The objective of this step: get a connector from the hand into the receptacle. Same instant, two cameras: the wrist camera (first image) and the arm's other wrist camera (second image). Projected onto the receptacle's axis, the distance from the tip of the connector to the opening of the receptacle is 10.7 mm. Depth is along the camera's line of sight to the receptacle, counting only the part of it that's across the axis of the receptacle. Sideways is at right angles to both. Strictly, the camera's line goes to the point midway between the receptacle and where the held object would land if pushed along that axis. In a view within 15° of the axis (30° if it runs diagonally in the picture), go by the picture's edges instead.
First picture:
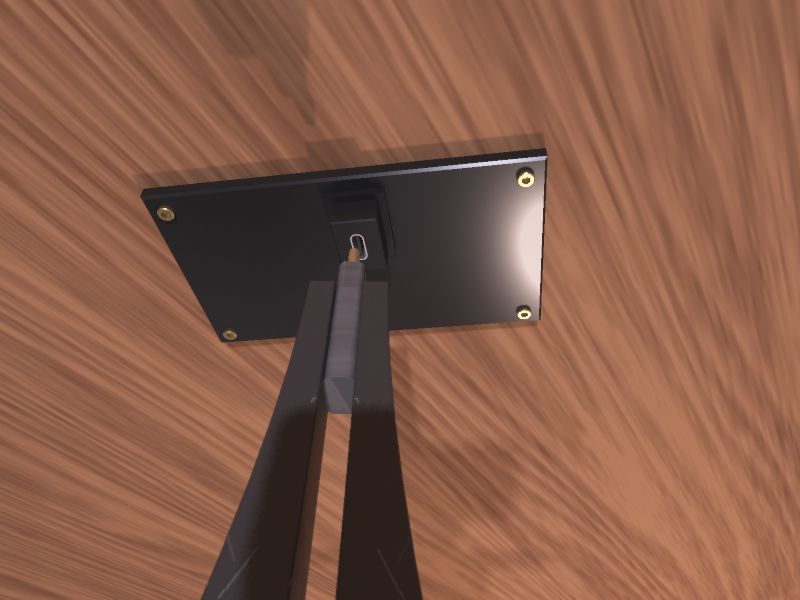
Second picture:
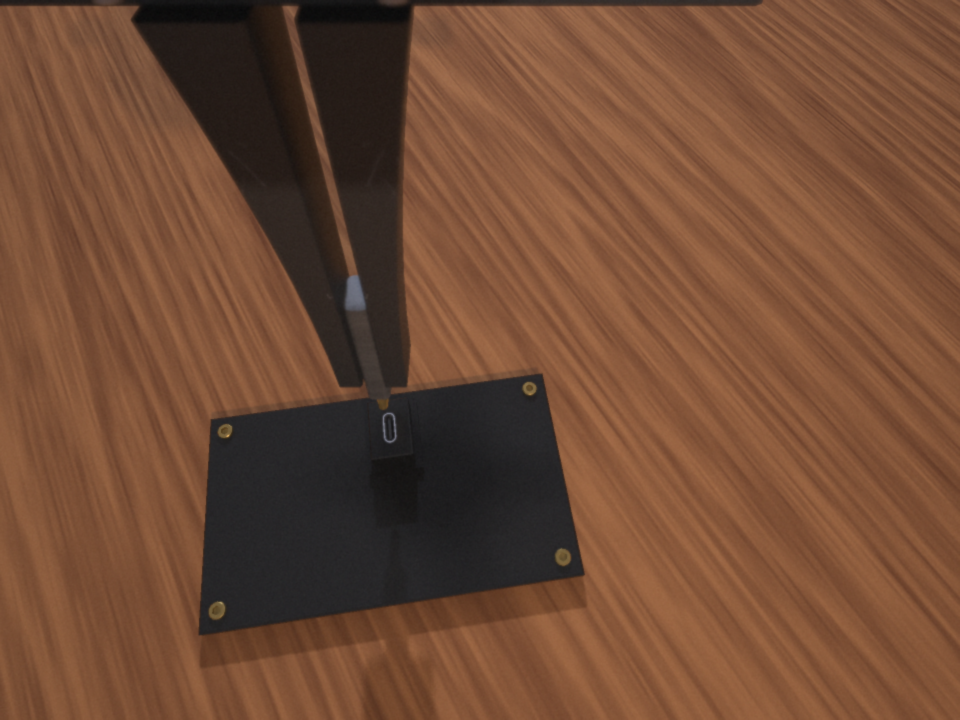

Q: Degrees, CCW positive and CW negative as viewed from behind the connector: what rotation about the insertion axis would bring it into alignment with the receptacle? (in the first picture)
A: 8.2°
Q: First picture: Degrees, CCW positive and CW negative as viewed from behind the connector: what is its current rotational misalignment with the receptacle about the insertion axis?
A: -8.2°
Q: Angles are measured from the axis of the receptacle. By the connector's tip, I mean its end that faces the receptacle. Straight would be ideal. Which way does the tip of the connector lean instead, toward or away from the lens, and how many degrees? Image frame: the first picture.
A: Away from the lens, 9.2°
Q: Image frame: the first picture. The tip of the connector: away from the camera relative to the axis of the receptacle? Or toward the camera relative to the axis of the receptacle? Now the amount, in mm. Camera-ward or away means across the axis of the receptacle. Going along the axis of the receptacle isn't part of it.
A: toward, 5.1 mm
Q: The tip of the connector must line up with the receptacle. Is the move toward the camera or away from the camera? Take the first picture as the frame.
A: away
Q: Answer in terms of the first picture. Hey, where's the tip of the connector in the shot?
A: [354, 261]
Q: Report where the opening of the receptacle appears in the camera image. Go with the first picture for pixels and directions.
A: [359, 247]
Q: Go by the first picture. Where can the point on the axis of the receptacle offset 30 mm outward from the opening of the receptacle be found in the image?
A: [350, 334]
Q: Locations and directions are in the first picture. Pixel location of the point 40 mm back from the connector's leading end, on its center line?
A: [342, 376]
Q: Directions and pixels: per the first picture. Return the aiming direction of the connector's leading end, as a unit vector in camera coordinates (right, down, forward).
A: [0.01, -0.62, 0.78]
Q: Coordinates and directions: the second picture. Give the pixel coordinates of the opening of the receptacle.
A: [389, 427]
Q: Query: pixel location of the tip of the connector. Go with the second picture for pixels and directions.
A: [384, 397]
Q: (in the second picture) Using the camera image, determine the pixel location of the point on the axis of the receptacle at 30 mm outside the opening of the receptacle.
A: [371, 387]
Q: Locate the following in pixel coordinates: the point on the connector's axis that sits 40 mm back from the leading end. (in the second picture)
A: [362, 307]
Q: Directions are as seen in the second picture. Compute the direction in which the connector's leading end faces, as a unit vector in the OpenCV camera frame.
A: [0.00, 0.58, 0.82]
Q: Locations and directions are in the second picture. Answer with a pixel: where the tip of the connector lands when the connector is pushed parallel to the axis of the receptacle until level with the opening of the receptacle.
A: [390, 411]
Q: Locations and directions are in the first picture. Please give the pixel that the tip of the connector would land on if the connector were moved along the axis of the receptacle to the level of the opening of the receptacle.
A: [357, 232]
